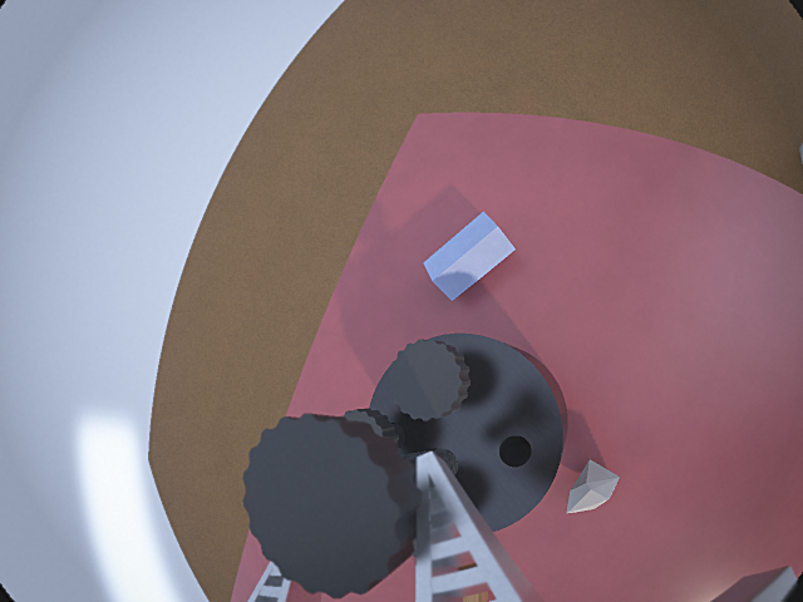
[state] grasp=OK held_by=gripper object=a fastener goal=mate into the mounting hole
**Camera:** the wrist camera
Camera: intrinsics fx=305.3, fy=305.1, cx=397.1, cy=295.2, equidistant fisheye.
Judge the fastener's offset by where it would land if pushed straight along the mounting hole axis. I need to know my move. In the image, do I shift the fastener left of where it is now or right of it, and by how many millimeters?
Right of it, 24 mm
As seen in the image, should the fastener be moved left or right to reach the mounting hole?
Right
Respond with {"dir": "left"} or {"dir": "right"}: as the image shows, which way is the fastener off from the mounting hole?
{"dir": "left"}
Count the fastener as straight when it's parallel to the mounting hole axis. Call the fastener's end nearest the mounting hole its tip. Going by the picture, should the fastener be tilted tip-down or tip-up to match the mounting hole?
tip-up
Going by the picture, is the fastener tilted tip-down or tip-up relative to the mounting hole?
tip-down
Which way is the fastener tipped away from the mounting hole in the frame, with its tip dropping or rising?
dropping
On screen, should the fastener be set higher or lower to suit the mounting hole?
lower
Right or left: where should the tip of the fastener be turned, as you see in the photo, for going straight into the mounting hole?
right
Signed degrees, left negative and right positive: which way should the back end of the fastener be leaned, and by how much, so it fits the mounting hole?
-9°
